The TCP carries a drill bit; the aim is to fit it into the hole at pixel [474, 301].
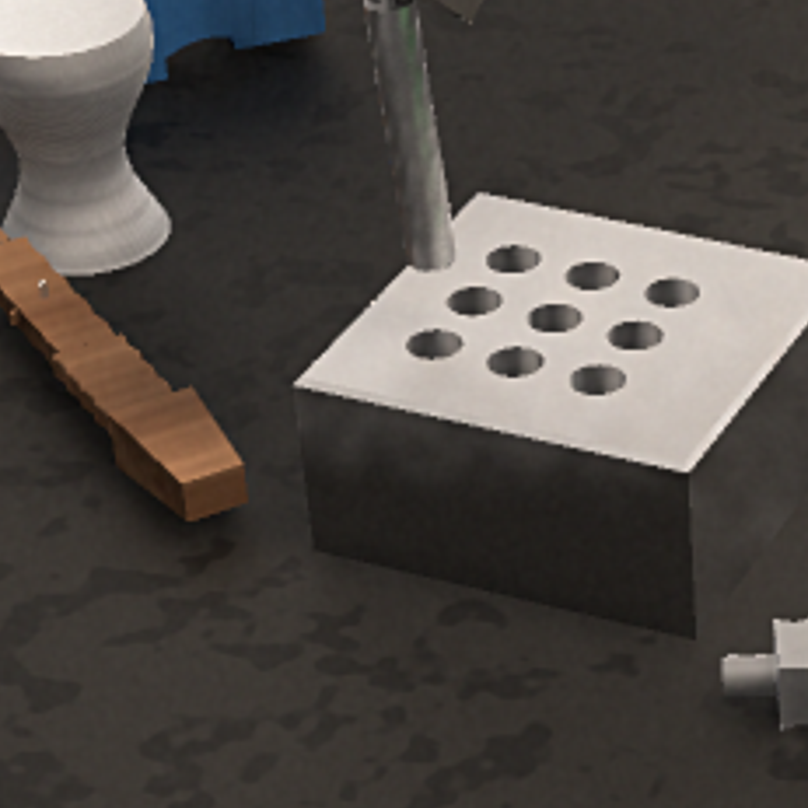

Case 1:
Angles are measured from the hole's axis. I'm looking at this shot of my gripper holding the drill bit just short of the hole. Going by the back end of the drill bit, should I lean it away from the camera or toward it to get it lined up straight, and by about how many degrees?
Toward the camera, 4°

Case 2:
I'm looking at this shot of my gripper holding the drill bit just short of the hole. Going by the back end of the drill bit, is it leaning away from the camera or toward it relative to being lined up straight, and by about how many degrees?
Away from the camera, 4°

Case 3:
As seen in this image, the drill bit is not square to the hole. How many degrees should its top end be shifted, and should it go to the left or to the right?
4 degrees, to the right

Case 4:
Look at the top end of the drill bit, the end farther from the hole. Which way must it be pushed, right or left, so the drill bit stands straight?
Right

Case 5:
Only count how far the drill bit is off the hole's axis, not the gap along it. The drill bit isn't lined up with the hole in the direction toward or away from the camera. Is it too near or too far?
Too near

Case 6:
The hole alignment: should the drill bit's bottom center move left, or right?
Right

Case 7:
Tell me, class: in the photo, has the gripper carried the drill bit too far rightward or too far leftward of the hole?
It has carried it too far leftward.
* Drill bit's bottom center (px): (433, 263)
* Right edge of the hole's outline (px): (502, 299)
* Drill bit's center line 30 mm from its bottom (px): (393, 24)
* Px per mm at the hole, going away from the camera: 4.2
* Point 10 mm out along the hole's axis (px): (467, 228)
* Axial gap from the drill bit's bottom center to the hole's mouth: 8.7 mm
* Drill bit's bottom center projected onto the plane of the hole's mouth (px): (439, 327)
